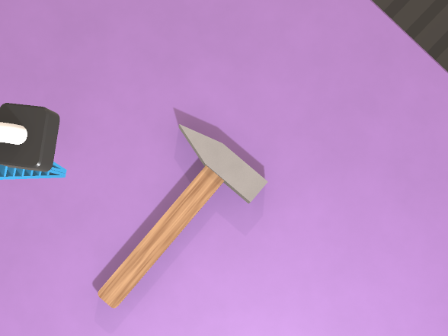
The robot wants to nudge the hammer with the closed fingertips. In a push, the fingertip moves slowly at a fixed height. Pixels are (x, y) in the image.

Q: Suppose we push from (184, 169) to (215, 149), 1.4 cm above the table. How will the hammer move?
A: It slides, and turns clockwise by about 20° (seen from above).
